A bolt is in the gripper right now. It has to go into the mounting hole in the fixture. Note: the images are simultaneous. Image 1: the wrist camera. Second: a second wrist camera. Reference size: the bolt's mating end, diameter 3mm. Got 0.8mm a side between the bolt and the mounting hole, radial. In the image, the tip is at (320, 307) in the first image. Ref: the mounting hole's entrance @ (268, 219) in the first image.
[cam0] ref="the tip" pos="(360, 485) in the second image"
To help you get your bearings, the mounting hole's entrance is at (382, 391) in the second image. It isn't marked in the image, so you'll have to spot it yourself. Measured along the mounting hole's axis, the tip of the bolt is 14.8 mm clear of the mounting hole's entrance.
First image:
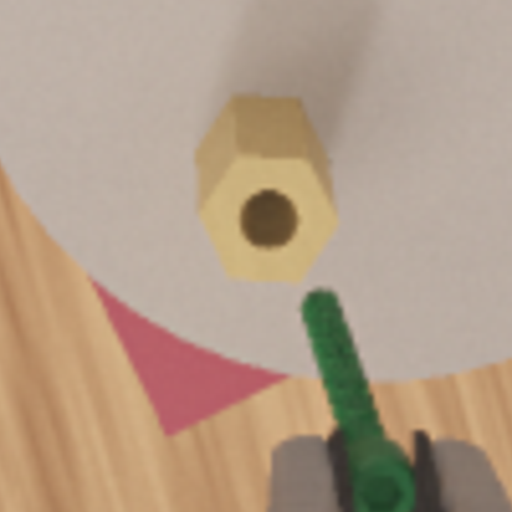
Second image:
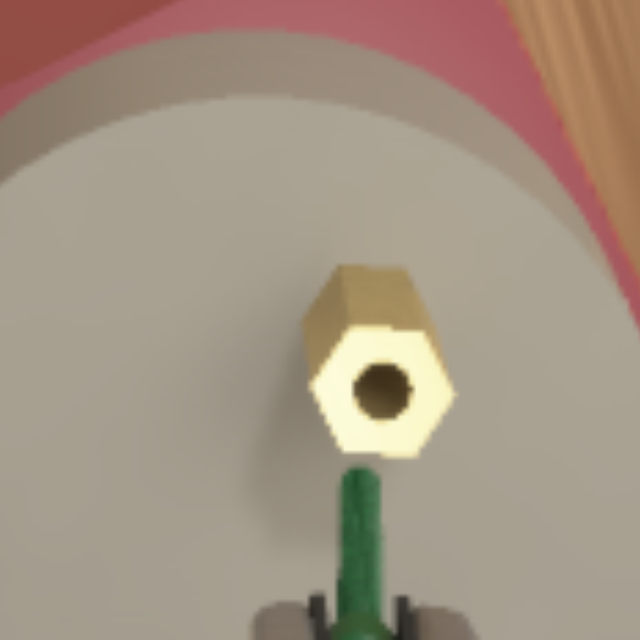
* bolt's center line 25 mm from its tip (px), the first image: (382, 494)
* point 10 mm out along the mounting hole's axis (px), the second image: (395, 451)
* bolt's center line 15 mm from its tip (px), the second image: (360, 591)
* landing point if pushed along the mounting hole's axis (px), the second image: (343, 393)
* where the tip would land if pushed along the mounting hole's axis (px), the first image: (307, 217)
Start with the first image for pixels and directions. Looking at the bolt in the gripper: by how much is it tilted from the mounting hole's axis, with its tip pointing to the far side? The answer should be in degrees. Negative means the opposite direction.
-1
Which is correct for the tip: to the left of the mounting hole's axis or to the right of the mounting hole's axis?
right
